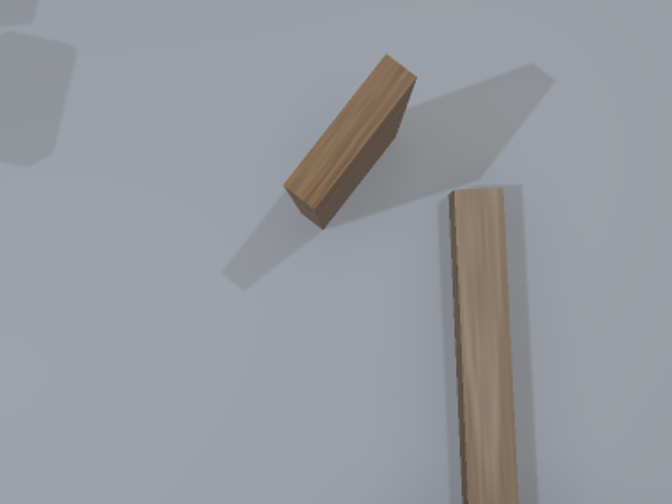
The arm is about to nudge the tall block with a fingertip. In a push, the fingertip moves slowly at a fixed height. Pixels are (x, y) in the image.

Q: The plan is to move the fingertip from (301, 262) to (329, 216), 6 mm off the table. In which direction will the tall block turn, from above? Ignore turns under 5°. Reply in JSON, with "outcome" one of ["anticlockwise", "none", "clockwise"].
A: {"outcome": "none"}
